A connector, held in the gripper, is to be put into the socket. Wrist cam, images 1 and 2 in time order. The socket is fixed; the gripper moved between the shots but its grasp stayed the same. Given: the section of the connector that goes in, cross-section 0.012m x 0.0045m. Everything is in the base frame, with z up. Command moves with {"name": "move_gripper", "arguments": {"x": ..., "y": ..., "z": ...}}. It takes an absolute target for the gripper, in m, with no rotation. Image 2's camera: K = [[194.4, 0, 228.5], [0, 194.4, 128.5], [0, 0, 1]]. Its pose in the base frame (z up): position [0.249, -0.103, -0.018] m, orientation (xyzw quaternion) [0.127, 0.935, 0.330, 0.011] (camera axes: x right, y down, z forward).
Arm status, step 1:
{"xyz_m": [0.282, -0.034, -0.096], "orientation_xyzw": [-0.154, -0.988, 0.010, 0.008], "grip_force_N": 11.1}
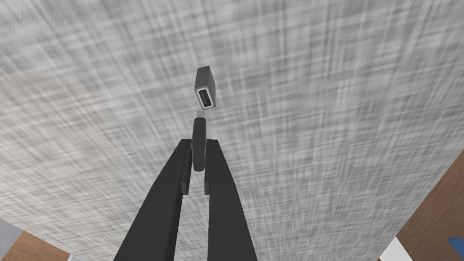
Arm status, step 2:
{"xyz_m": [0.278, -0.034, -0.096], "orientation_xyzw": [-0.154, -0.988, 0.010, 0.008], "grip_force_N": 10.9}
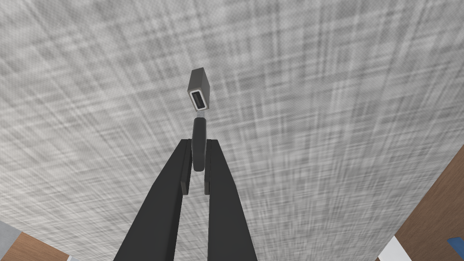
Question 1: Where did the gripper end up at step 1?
[0.282, -0.034, -0.096]
